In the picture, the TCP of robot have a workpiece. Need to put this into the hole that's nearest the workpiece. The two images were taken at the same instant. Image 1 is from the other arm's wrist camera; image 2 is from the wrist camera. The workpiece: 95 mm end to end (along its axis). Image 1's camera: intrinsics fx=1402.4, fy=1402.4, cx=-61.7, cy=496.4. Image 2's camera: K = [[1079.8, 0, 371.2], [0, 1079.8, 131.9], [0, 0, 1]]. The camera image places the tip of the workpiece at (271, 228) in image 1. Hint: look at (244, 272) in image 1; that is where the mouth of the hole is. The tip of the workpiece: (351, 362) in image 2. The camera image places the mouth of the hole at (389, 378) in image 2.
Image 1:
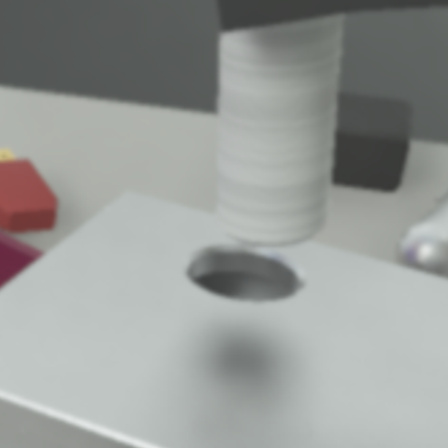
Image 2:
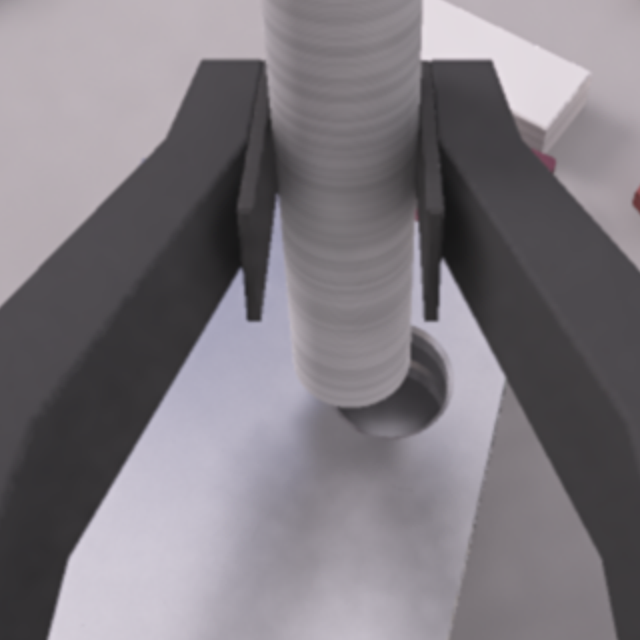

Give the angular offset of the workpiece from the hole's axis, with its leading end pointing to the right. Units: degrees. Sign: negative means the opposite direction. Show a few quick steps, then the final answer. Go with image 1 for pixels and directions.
Leading end at (271, 228)
30 mm back along its center line: (278, 81)
If it were straight, that would be at (298, 82)
The difference has a component of 19.8 px to the left
At about 5.4 px/mm, that's 19.8 / 5.4 = 3.7 mm
Its top leans asin(3.7 / 30) = 7° that way, so its leading end points to the right
So: 7
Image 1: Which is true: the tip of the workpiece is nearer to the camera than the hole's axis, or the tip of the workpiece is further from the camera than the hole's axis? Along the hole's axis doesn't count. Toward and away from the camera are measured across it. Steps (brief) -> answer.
Image 1: leading end at (271, 228), hole at (244, 272)
Image 2: leading end at (351, 362), hole at (389, 378)
Let g be the gap along the axis, d the offset away from image 1's camera, and s the offset to the right in image 1
s ≈ 3.8 mm
In image 1 it looks 9.4 mm out along the axis: 0.89 g + 0.45 d = 9.4
In image 2 it looks -7.2 mm across the axis (right is positive): 1.0 d + 0.07 s = -7.2
Solving: g = 14.3 mm, d = -7.5 mm
So: Nearer
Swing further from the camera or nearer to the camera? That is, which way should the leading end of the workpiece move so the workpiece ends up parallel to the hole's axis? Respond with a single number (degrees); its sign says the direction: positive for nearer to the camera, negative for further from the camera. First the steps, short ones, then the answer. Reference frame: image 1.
Leading end at (271, 228)
30 mm back along its center line: (278, 81)
If it were straight, that would be at (298, 82)
The difference has a component of 0.1 px further from the camera
At about 1.86 px/mm, that's 0.1 / 1.86 = 0.1 mm
Its top leans asin(0.1 / 30) = 0° that way
So: 0
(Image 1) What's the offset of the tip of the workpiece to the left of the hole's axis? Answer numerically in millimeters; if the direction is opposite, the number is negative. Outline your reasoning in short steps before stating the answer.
Leading end at (271, 228), hole at (244, 272)
Gap along the axis ≈ 14.3 mm
Pushed straight in, it lands at (259, 291)
Its miss has a component of 18.5 px to the right
Scale that way ≈ 4.86 px/mm
Offset = 18.5 / 4.86 = 3.8 mm
So: -3.8
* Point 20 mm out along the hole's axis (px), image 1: (259, 184)
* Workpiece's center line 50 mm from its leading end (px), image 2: (346, 177)
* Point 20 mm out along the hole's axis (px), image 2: (391, 328)
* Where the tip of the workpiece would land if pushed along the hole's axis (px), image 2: (352, 396)
